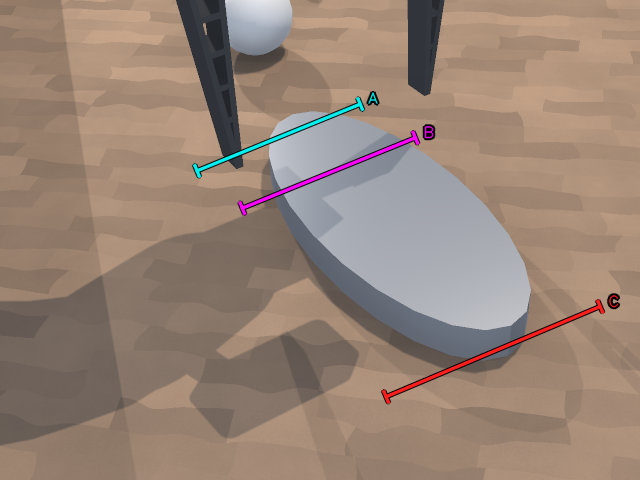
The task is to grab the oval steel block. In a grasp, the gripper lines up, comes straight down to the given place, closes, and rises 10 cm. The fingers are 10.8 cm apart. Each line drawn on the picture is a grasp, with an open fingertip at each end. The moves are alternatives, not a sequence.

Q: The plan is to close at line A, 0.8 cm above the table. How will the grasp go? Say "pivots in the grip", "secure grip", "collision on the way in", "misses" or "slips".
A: slips

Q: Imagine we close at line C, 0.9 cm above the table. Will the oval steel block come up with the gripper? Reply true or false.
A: false
